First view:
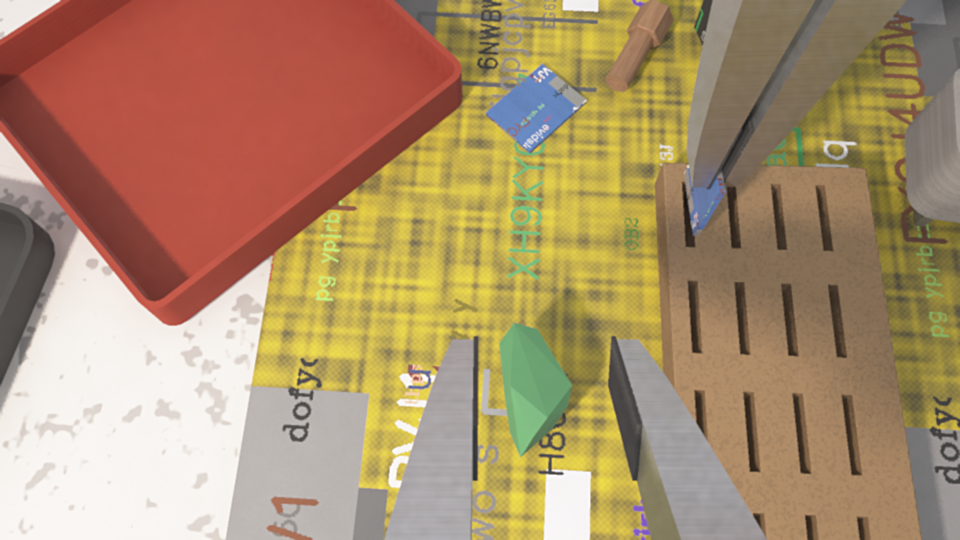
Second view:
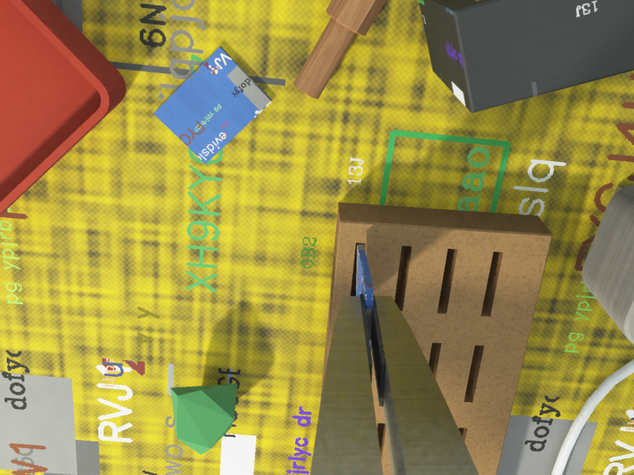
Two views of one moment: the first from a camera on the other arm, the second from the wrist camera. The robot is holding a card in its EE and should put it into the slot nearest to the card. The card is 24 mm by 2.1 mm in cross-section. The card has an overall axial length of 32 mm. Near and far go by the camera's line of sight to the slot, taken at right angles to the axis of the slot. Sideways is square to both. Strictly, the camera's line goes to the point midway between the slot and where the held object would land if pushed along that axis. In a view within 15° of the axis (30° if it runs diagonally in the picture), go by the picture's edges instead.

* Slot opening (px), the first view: (688, 213)
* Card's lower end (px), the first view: (691, 204)
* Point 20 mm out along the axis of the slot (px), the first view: (701, 187)
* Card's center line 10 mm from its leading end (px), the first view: (698, 190)
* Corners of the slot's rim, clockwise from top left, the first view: (681, 181), (691, 181), (695, 247), (685, 247)
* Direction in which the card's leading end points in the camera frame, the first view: [-0.02, 0.39, 0.92]
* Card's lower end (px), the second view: (359, 276)
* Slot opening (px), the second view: (357, 276)
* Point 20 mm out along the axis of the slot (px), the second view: (360, 305)
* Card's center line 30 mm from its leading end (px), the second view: (367, 320)
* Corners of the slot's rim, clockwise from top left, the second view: (355, 242), (365, 243), (358, 308), (349, 307)
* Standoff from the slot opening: 3.9 mm
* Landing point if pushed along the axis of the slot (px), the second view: (358, 271)
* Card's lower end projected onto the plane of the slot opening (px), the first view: (689, 208)

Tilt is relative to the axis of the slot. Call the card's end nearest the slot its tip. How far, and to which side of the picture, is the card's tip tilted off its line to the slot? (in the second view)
2° to the left

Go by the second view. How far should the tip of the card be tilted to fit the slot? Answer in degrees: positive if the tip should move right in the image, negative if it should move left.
+2°

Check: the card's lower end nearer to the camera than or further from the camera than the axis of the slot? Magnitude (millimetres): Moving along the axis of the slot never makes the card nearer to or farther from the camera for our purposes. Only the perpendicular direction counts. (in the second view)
Nearer, 1.8 mm

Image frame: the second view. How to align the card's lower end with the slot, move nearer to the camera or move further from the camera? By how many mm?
Further, 1.8 mm

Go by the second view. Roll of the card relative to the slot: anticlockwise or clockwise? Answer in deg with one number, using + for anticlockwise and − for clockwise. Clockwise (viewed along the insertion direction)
4

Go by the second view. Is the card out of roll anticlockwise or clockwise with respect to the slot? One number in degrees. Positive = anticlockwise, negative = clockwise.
4
